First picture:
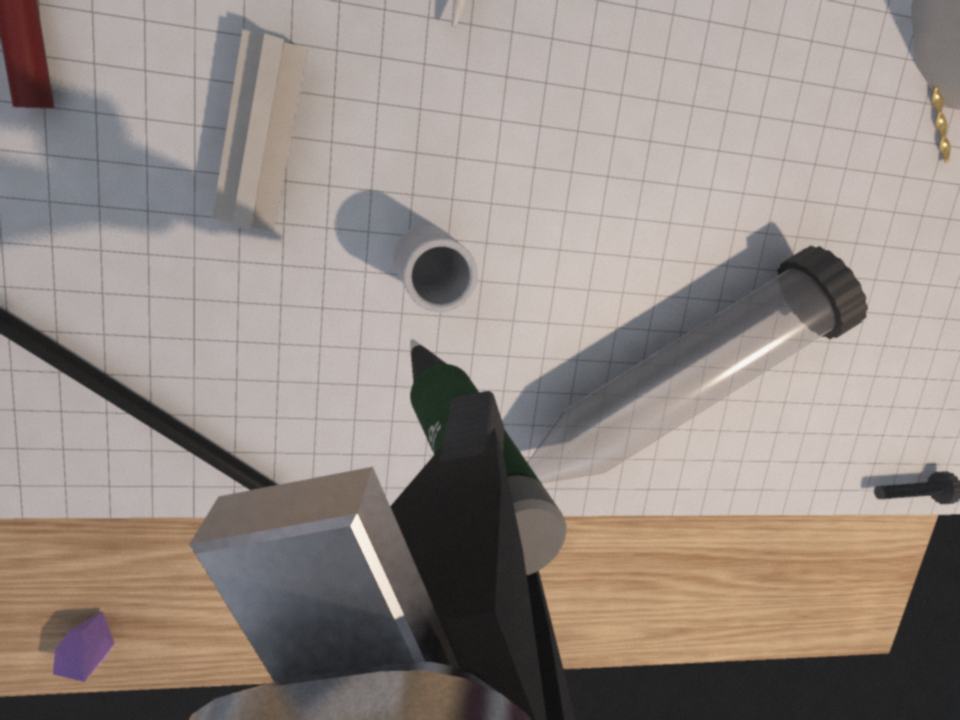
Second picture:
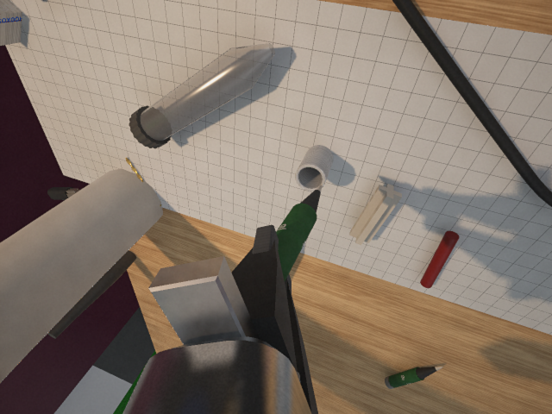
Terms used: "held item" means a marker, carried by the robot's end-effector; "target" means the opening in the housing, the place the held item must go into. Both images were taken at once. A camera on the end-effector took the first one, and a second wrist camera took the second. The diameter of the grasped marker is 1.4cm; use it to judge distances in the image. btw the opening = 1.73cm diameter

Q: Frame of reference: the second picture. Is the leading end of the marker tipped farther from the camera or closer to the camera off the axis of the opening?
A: farther

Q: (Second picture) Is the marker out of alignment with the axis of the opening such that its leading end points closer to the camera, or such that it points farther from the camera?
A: farther

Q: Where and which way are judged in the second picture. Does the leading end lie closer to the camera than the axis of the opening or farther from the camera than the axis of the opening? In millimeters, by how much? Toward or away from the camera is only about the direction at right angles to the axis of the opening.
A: 14 mm closer

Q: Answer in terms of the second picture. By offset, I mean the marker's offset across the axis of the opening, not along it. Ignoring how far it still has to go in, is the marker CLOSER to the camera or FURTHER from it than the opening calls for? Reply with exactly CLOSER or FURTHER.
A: CLOSER

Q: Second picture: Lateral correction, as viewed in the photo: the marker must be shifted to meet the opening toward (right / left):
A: Left

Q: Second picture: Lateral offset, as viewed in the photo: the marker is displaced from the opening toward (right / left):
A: Right

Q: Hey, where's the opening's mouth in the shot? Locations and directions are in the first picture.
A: (441, 276)

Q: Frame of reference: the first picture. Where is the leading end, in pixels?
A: (412, 341)

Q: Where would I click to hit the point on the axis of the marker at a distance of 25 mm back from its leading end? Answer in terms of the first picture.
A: (433, 379)

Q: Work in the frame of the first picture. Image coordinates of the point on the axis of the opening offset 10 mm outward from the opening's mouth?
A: (447, 283)

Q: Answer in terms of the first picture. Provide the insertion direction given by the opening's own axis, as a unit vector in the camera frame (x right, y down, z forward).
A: [-0.22, -0.30, 0.93]

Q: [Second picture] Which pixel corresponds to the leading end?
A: (320, 186)

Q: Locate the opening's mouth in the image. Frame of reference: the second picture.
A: (309, 178)

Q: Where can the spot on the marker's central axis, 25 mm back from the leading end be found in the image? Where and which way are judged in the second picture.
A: (308, 207)

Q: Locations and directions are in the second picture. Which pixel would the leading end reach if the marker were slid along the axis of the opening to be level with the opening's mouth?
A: (328, 166)

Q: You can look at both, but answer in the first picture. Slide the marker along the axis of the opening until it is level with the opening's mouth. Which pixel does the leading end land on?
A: (402, 317)

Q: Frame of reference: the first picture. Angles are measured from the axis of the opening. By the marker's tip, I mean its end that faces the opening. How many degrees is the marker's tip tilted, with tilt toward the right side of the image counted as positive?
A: -4.1°

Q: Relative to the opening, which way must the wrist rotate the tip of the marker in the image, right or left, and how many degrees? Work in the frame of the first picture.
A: Right, 4.1 degrees
